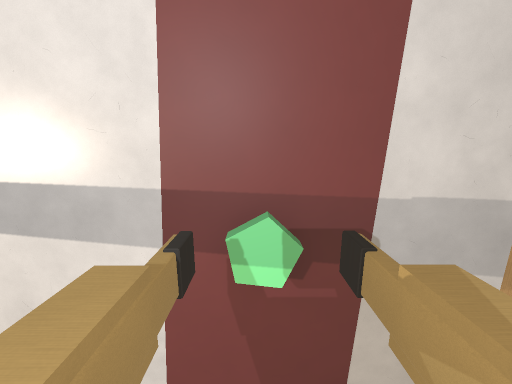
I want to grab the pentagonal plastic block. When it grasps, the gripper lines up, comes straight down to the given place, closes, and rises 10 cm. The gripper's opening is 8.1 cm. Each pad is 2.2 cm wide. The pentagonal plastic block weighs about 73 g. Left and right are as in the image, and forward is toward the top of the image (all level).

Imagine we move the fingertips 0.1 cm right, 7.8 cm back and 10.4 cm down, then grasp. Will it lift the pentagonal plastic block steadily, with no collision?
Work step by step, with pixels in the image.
Open fingertips: (225, 273) and (299, 272)
Their height above the table: 0.6 cm
Way in: clear.
The fingers overlap it by 1.4 cm from their tips.
Width at the pads: 6.0 cm
Once gripped, the pads press on it about 20° from head-on.
Weight: about 73 g
Center of mass: (262, 251), 2.7 cm horizontally from the middle of where it's gripped
The pads can hold that.
Answer: Yes

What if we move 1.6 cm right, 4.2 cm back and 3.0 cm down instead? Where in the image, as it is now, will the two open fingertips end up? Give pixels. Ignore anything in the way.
(230, 286) and (341, 285)

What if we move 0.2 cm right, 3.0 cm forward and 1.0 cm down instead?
(198, 195) and (340, 195)
